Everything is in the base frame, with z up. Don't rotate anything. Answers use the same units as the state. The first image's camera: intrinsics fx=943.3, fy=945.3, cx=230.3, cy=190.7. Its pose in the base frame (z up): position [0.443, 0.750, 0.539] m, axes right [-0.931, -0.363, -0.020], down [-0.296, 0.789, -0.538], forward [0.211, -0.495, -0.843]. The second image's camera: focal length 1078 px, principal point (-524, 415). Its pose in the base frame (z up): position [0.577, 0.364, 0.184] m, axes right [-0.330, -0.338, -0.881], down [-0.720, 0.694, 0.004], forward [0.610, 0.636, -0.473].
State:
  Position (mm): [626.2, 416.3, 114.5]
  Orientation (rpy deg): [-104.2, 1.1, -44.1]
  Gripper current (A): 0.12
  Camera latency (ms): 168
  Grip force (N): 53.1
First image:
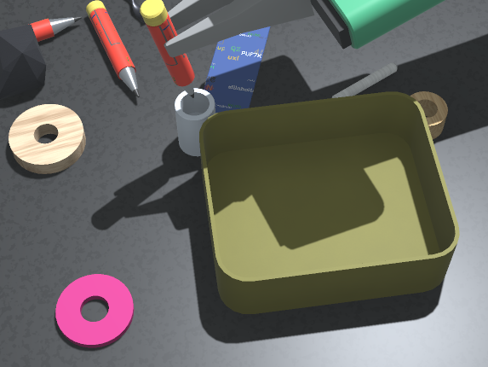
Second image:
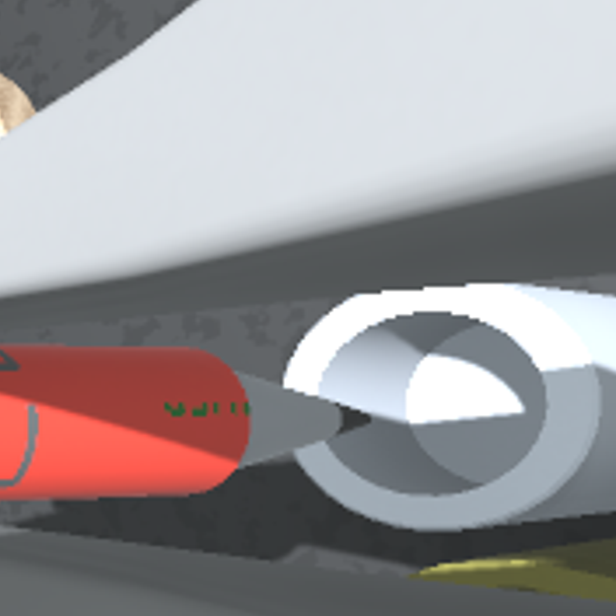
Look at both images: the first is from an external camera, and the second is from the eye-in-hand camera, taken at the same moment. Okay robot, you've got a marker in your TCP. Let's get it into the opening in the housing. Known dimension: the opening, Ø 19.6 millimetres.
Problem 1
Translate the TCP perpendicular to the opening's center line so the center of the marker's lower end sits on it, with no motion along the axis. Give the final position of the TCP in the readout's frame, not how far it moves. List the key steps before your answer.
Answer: Now at [626.2, 416.3, 114.5]
Move by [0.3, -2.0, 0.0]
x: 626.2 + 0.3 = 626.5
y: 416.3 - 2.0 = 414.3
z: 114.5 + 0.0 = 114.5
So: [626.5, 414.3, 114.5]

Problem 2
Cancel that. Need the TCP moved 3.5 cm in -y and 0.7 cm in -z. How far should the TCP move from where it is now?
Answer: [0.0, -35.0, -7.0]
